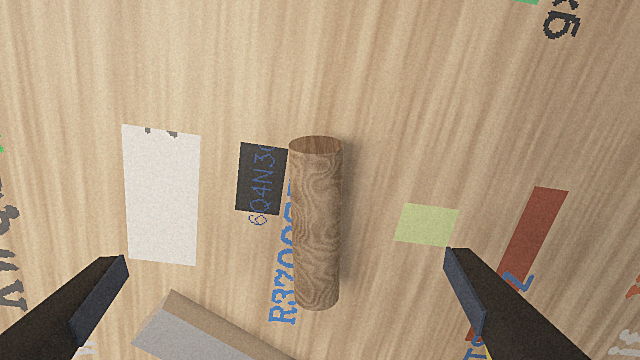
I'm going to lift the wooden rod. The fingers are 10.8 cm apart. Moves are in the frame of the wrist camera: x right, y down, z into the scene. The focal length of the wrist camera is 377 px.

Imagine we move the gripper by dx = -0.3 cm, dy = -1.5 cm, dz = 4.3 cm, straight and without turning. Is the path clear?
Yes.

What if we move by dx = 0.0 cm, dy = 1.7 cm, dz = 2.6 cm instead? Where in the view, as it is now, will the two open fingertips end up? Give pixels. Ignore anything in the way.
(160, 291) and (423, 284)

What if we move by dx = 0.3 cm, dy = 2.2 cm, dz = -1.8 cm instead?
(104, 352) and (472, 342)

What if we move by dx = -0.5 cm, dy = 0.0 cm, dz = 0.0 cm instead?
(112, 264) and (429, 257)

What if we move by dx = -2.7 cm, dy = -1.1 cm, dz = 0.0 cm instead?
(46, 231) and (364, 224)

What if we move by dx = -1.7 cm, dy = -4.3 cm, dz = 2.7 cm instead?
(118, 145) and (381, 140)

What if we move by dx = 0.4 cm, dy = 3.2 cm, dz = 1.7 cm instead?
(160, 338) and (439, 331)

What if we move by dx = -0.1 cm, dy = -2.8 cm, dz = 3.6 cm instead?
(166, 180) and (414, 175)

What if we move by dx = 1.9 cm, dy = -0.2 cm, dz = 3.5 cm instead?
(211, 242) and (460, 236)
